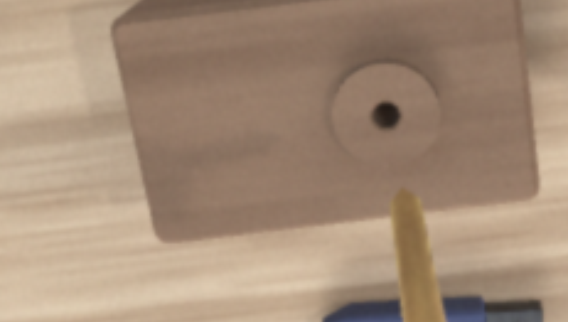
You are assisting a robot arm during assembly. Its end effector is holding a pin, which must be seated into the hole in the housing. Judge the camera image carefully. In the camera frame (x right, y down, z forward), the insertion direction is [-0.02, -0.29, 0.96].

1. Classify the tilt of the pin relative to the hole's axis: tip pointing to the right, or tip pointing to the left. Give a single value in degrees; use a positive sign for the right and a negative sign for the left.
-5
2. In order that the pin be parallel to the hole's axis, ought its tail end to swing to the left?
yes
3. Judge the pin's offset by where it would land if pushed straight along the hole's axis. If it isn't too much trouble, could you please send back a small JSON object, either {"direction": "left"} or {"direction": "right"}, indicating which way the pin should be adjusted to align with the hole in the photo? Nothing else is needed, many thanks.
{"direction": "left"}
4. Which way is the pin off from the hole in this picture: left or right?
right
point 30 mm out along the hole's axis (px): [378, 179]
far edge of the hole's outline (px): [385, 129]
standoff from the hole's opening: 33.5 mm
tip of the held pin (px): [402, 189]
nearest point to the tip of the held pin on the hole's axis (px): [377, 188]
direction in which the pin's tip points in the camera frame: [-0.11, -0.29, 0.95]
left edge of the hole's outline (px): [372, 114]
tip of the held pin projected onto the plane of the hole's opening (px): [407, 117]
